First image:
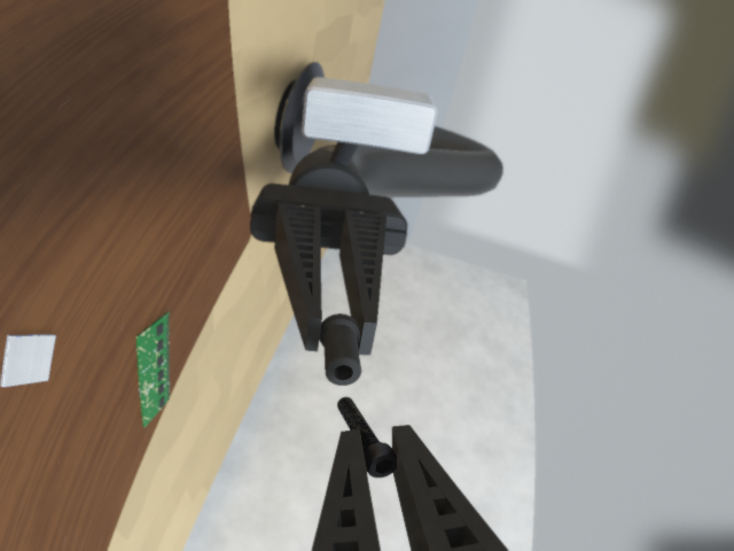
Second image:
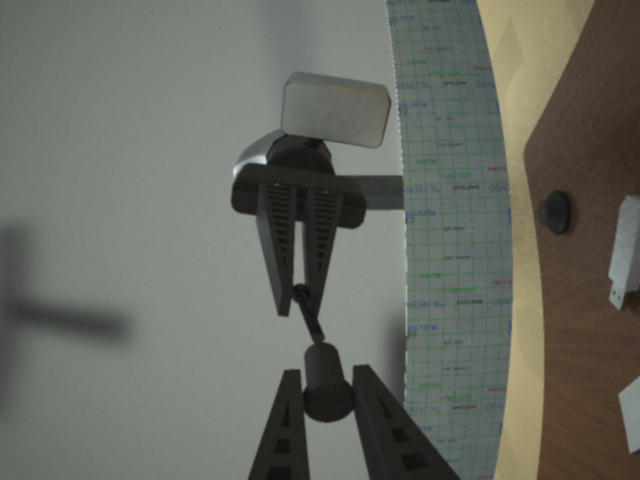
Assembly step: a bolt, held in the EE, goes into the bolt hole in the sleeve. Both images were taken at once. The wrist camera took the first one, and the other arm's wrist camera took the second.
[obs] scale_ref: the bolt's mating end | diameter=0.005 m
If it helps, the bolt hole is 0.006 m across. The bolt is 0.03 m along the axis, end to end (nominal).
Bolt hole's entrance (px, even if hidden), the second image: [321, 355]
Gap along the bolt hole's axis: 12.7 mm
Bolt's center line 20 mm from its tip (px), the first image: [368, 442]
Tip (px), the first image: [344, 403]
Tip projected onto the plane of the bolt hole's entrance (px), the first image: [342, 376]
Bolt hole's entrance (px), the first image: [343, 372]
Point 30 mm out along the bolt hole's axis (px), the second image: [314, 313]
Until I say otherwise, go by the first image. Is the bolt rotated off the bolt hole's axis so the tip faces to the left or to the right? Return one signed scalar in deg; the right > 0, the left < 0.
-14
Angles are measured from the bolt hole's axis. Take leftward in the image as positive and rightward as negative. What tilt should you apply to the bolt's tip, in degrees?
-14°
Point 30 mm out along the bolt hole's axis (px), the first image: [351, 445]
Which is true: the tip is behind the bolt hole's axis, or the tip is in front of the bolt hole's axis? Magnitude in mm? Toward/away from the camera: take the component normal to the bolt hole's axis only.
1.3 mm behind
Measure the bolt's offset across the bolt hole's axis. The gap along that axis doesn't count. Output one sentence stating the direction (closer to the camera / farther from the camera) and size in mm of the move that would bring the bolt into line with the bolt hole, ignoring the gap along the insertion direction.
Move it 1.3 mm closer to the camera.
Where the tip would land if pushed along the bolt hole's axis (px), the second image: [322, 359]
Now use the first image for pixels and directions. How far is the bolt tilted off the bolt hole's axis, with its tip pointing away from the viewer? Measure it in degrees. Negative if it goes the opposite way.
11
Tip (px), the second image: [319, 339]
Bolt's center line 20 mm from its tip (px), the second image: [305, 305]
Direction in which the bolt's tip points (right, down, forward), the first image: [-0.34, -0.21, 0.92]
